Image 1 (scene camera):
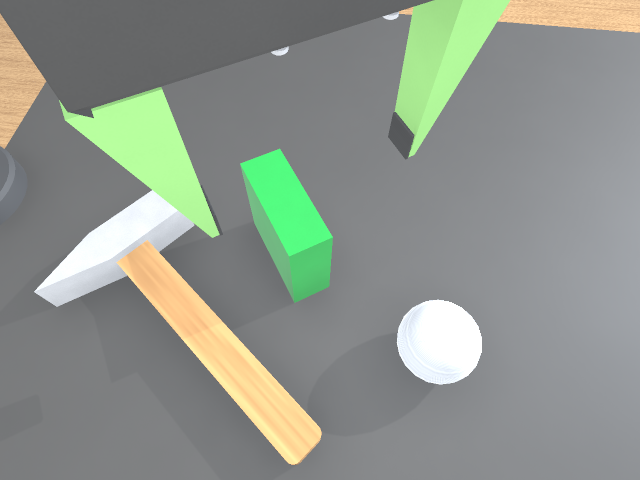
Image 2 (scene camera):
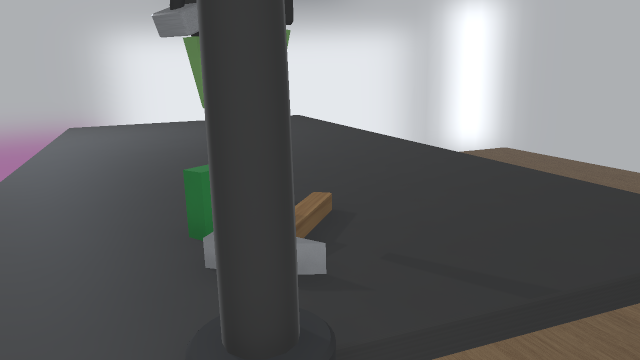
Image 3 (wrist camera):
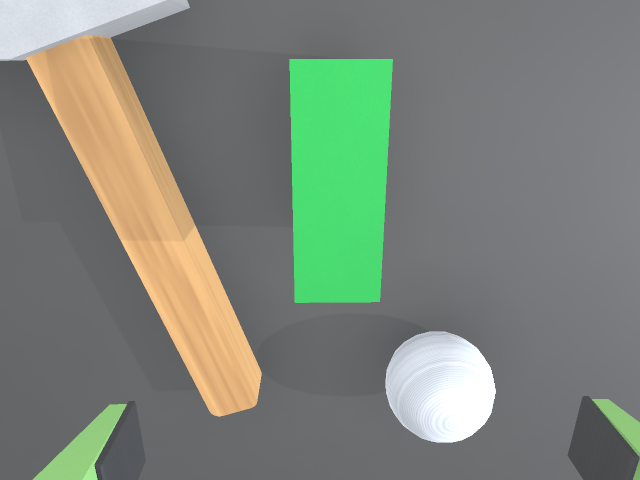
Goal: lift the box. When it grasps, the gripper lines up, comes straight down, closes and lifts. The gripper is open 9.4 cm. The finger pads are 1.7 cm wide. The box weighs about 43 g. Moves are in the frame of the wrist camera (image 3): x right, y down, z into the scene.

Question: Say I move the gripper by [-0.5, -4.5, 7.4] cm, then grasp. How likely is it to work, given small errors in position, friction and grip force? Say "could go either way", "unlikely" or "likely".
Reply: likely
